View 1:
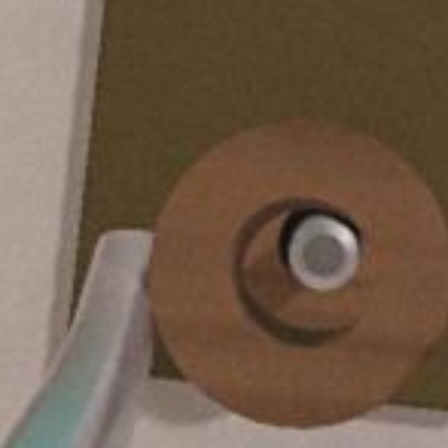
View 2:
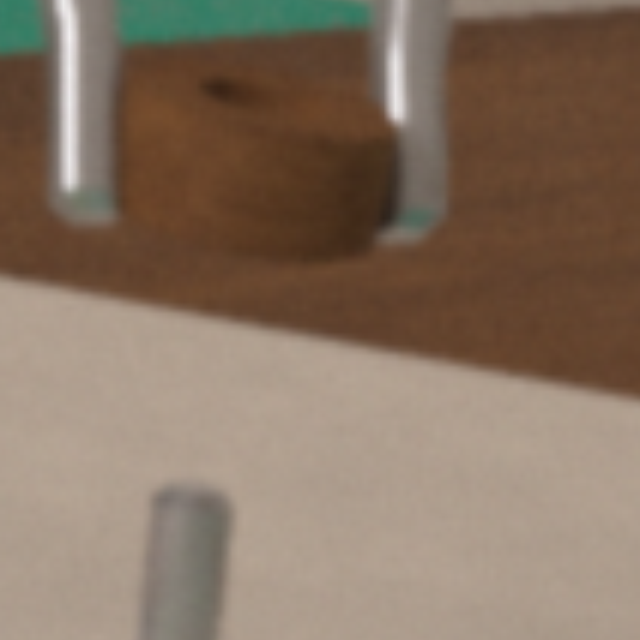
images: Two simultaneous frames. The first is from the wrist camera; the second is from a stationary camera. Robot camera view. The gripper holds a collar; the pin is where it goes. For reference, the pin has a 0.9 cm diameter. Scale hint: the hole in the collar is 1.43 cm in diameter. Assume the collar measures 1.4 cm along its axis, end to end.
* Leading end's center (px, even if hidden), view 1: (309, 276)
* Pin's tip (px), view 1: (324, 255)
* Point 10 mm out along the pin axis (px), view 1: (325, 259)
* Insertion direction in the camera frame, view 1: [0.00, 0.00, 1.00]
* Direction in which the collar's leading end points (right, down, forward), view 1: [0.07, 0.08, 0.99]
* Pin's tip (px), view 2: (194, 486)
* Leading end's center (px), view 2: (240, 219)
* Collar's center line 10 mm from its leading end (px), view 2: (258, 130)
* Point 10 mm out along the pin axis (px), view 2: (204, 398)
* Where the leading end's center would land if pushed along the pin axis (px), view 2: (210, 485)
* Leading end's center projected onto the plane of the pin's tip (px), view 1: (308, 263)
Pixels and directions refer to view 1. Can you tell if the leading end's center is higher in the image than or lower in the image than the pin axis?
Lower
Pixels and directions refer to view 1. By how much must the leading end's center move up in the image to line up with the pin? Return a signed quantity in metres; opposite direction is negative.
0.0010
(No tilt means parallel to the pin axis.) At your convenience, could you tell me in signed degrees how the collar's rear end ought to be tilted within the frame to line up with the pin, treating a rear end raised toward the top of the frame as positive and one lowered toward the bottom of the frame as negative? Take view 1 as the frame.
-5°
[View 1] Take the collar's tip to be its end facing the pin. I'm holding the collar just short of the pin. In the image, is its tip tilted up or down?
Down
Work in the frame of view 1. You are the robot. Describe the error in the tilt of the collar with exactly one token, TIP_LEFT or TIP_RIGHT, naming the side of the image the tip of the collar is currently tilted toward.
TIP_RIGHT
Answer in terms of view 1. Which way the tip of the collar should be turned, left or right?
It should be turned to the left.
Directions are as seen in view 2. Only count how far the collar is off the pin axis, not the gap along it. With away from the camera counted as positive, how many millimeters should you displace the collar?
-1.5 mm
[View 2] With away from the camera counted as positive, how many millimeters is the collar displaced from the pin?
1.5 mm
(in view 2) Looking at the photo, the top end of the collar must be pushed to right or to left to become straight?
left
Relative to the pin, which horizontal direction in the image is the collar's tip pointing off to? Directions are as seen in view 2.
Left
